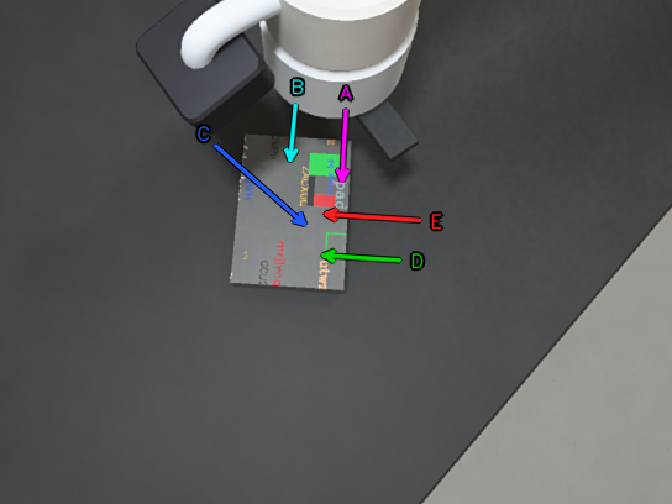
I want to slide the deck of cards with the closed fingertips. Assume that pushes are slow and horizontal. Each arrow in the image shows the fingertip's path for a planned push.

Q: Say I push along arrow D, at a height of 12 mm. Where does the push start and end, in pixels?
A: From (399, 260) to (323, 255)

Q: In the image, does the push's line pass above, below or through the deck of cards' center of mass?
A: Below it

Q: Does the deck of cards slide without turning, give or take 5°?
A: No
